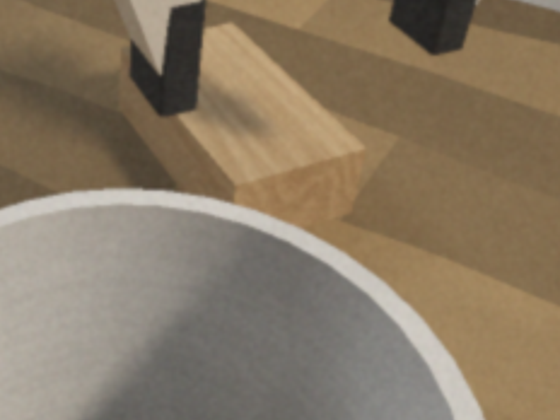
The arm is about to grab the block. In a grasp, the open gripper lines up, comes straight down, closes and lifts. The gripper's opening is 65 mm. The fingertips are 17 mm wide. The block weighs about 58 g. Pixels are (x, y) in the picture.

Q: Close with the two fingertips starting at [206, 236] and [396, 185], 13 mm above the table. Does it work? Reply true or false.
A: true
